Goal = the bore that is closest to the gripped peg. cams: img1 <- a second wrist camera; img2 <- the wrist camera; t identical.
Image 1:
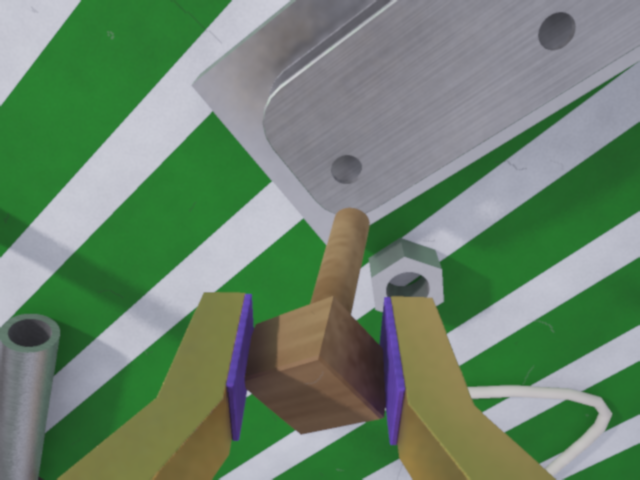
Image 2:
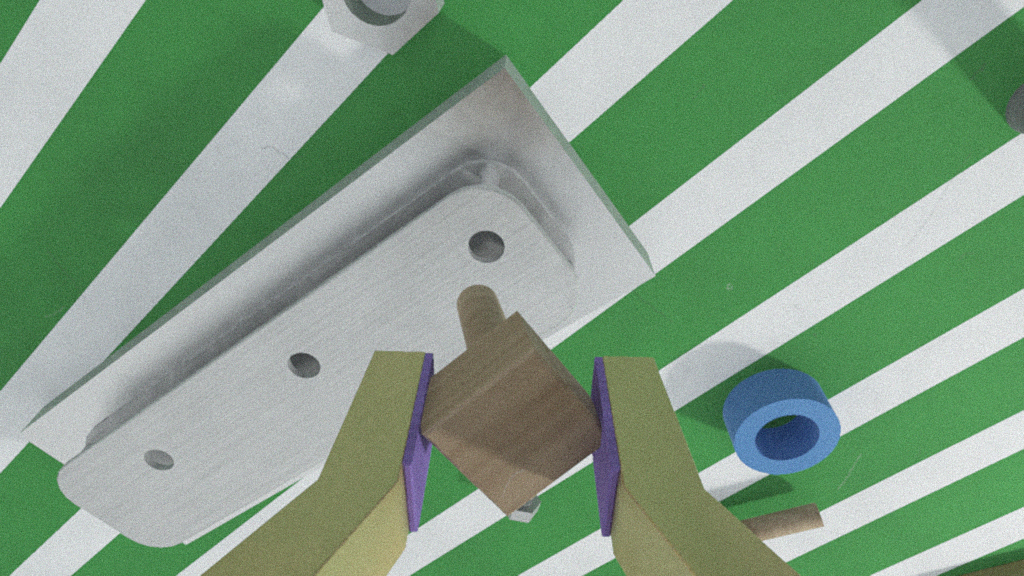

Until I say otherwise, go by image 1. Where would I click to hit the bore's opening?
(346, 169)

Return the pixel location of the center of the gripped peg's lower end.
(351, 221)

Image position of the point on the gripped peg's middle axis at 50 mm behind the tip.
(309, 399)

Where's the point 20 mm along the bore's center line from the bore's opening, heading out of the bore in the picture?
(349, 201)

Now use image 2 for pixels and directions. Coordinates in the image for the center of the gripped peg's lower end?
(477, 304)

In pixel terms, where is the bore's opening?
(486, 247)

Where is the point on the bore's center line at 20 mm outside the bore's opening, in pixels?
(481, 290)

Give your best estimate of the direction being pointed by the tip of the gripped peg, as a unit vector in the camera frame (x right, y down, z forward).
[-0.17, -0.35, 0.92]

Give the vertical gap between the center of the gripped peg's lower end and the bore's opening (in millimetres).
28 mm

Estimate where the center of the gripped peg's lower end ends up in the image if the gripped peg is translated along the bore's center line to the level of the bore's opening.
(484, 241)

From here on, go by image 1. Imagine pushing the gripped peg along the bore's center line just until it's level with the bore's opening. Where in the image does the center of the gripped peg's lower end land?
(348, 174)

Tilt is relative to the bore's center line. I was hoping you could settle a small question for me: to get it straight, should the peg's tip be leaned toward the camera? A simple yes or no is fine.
No

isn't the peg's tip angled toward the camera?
yes

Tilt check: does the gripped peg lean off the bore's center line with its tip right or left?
Right

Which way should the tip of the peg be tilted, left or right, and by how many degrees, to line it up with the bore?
Left, 12 degrees

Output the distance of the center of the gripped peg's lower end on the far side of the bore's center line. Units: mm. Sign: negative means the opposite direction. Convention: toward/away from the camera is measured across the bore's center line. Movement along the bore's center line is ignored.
2

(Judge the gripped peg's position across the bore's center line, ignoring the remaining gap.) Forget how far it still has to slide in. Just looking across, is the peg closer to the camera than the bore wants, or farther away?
farther away

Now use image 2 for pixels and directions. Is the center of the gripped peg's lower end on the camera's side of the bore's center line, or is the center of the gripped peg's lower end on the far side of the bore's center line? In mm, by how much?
Camera's side, 1 mm

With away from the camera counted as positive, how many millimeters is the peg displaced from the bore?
-1 mm
